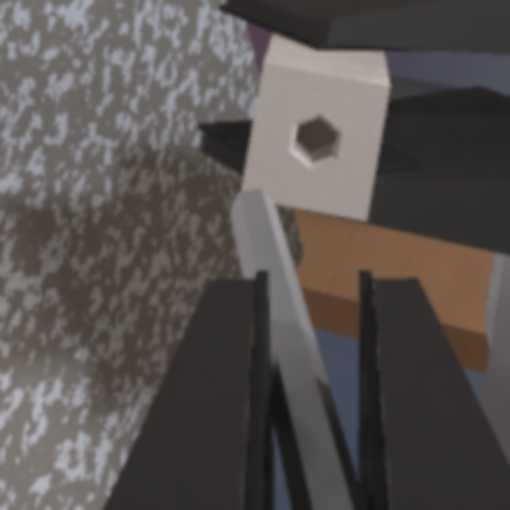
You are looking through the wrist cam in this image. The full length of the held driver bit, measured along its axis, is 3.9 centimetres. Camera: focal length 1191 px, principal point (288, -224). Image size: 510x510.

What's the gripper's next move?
Tilt the held driver bit's back end 11° left and 3° towards the camera, pivoting on its tip. Roll it 13° counterclockwise, as seen from its back end. Move the held driver bit 4.1 mm right and 2.5 mm towards the camera. Then guide it straight in.
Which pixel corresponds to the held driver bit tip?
(252, 207)
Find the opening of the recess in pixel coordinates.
(315, 141)
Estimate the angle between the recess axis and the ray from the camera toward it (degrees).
15°
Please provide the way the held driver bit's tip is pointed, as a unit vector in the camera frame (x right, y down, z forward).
[-0.13, -0.05, 0.99]
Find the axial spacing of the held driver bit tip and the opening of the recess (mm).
11.7 mm
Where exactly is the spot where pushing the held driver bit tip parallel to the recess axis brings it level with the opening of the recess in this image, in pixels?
(262, 162)
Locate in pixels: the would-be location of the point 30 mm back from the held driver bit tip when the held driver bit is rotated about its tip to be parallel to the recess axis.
(206, 407)
